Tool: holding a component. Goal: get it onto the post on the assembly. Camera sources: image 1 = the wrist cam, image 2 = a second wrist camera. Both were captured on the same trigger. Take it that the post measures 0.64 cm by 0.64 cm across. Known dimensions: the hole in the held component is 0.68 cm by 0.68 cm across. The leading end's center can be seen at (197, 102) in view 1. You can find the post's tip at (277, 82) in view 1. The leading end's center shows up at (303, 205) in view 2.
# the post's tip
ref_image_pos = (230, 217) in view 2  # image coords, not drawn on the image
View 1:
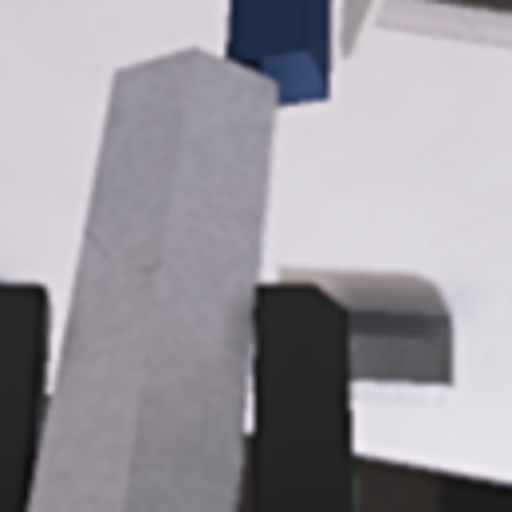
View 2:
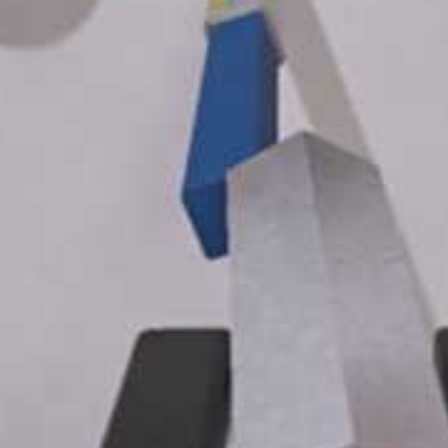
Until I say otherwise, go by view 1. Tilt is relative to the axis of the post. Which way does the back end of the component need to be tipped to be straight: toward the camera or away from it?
The back end needs to be tipped away from the camera.
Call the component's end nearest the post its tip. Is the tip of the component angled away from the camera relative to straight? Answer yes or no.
yes
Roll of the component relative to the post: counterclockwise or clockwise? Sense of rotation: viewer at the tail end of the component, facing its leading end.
Clockwise
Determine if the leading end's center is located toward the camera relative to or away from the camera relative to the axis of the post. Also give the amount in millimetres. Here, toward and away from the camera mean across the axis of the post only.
1.7 mm away
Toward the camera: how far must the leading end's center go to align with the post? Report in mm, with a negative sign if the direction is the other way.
+1.7
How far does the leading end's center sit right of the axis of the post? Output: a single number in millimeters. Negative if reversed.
-5.7
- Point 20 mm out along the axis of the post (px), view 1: (265, 338)
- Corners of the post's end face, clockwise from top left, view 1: (221, 63), (307, 51), (332, 100), (249, 112)
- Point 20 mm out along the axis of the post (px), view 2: (219, 351)
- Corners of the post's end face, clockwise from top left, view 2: (178, 194), (255, 170), (281, 239), (207, 262)
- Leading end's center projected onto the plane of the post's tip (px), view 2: (303, 200)
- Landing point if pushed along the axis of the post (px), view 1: (198, 90)
